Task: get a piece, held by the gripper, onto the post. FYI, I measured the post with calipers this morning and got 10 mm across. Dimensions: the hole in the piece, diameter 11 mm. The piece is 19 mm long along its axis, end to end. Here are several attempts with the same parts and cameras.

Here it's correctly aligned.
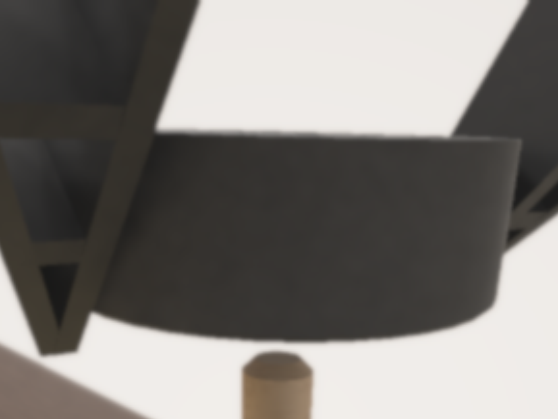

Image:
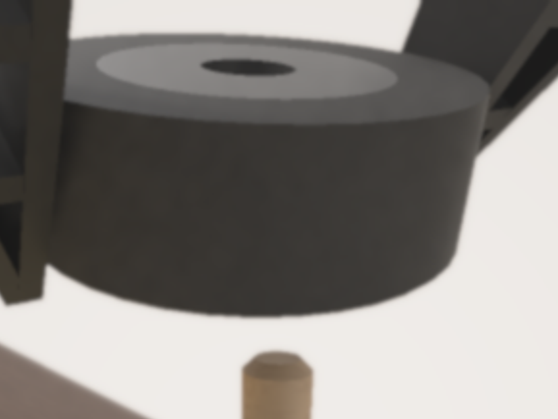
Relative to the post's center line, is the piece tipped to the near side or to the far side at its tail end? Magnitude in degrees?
12.3° to the near side
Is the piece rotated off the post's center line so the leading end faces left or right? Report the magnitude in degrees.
1.4° left
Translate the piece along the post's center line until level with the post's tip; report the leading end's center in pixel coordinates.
[242, 351]
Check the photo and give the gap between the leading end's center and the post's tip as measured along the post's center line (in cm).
1.6

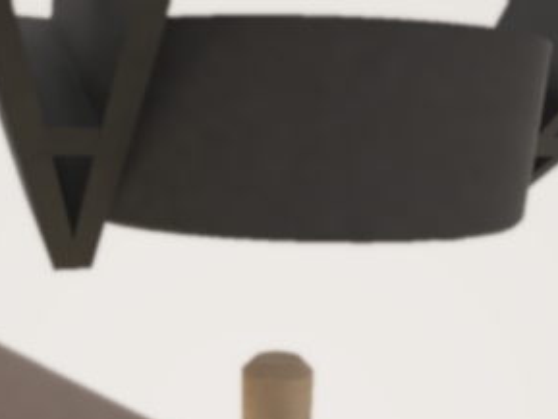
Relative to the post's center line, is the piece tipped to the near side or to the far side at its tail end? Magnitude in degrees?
0.0°
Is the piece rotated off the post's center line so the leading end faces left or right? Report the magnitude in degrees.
0.0°
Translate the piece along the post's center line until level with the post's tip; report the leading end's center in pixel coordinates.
[294, 354]
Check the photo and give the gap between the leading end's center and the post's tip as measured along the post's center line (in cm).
1.9

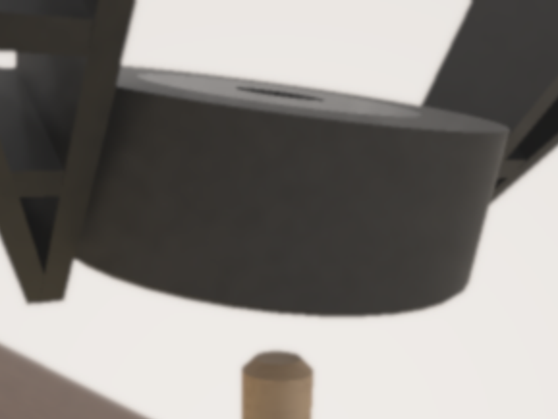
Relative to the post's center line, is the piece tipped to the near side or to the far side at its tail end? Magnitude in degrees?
5.0° to the near side
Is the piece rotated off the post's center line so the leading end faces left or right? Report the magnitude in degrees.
5.7° left
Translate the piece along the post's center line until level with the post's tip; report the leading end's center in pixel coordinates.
[260, 348]
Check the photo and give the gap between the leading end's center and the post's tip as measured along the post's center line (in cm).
1.4

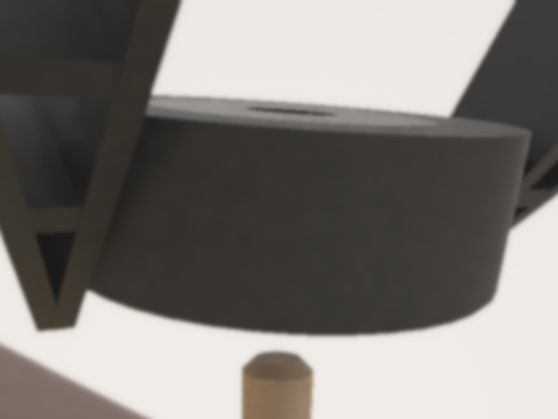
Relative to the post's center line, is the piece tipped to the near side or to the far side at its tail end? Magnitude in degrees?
3.5° to the near side
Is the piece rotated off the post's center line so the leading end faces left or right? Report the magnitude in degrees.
2.4° left
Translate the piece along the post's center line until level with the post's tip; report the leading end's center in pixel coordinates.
[277, 356]
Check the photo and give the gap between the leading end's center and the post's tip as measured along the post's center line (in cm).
1.2

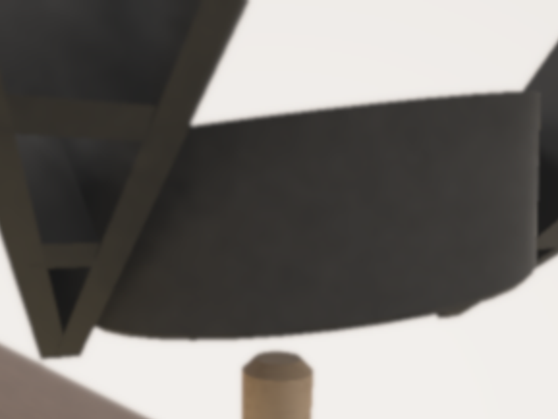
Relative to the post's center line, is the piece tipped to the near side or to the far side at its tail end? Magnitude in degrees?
2.4° to the far side
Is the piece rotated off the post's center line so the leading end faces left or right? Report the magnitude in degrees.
7.6° right
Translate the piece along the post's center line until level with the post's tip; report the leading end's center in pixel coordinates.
[300, 367]
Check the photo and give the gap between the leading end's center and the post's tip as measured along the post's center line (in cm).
1.0

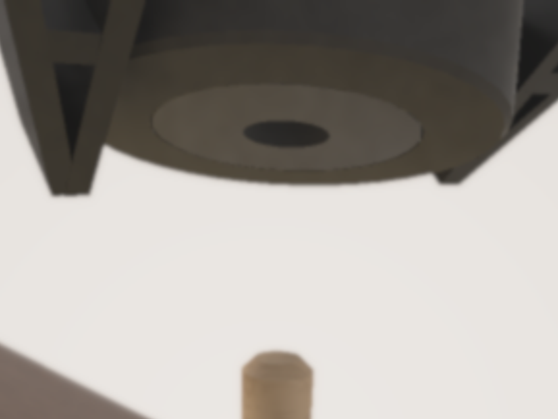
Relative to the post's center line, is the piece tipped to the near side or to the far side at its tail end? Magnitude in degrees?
17.3° to the far side
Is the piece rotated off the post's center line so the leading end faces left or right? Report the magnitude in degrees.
1.1° left
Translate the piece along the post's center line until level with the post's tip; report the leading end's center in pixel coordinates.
[279, 347]
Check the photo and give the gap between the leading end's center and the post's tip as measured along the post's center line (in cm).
2.8

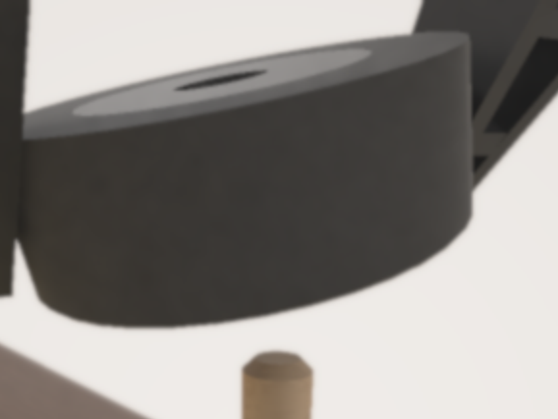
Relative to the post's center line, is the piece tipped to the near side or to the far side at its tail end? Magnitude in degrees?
7.9° to the near side
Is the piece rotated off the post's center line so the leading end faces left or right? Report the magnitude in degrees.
11.1° right
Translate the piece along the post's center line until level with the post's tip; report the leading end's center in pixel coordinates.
[249, 357]
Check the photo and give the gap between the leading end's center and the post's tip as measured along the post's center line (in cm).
1.5
